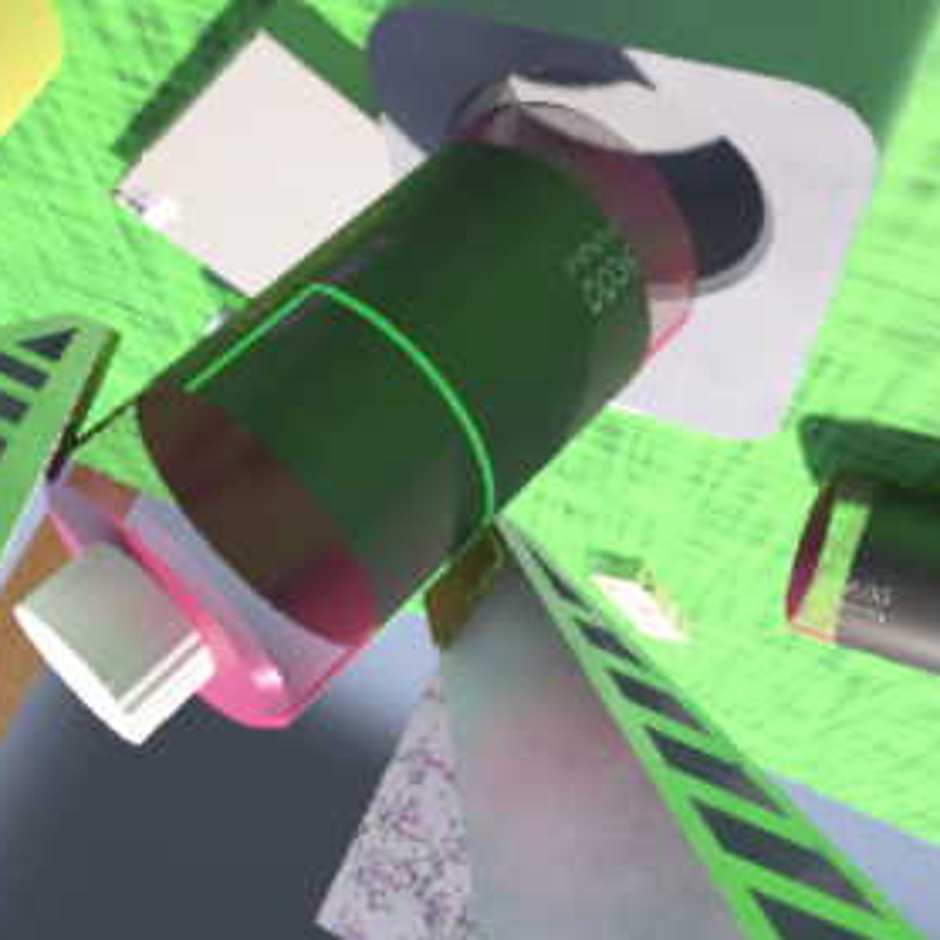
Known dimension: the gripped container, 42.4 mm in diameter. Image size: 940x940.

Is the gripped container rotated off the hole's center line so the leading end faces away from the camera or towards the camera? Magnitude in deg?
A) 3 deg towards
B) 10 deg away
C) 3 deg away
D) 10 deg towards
B
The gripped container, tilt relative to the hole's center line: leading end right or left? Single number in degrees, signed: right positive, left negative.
18
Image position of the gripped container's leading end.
x=573, y=230
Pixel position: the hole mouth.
x=598, y=197
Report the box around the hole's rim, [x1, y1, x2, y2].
[453, 80, 760, 293]
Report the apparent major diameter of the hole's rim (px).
321
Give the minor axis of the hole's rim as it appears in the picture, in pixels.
191
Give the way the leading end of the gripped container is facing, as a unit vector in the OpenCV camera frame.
[0.70, -0.63, 0.34]
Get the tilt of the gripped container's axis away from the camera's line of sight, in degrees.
50
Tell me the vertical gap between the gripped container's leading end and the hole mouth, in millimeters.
6.8
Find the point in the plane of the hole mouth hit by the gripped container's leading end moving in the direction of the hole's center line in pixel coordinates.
x=592, y=193
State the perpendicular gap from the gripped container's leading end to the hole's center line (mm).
1.1
